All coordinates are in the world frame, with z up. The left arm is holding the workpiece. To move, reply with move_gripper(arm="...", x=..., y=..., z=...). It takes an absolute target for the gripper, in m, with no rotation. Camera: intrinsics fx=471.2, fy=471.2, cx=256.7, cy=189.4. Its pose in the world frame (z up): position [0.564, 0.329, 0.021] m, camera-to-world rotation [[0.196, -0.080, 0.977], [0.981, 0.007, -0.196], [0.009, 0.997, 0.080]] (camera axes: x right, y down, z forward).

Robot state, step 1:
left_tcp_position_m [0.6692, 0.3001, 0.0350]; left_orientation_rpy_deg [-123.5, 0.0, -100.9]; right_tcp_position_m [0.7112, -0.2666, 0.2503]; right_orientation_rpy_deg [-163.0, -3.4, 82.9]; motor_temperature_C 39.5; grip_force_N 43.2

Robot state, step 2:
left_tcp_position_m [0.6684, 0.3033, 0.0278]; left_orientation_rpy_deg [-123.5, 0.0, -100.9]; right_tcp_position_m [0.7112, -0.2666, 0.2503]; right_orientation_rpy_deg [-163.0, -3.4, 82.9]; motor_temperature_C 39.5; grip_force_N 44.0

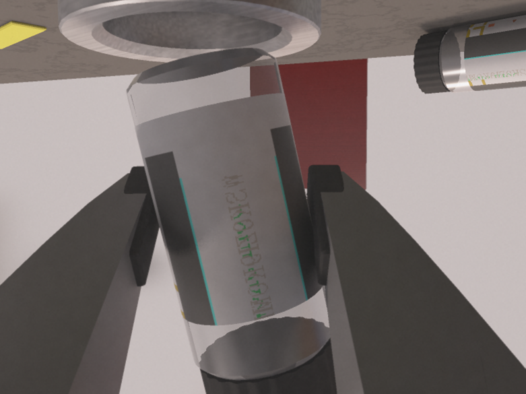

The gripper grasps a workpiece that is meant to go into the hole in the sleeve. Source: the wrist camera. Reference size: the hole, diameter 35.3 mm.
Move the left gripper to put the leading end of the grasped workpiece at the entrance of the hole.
move_gripper(arm="left", x=0.6676, y=0.3025, z=0.0226)
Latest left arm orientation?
[-123.5, 0.0, -100.9]
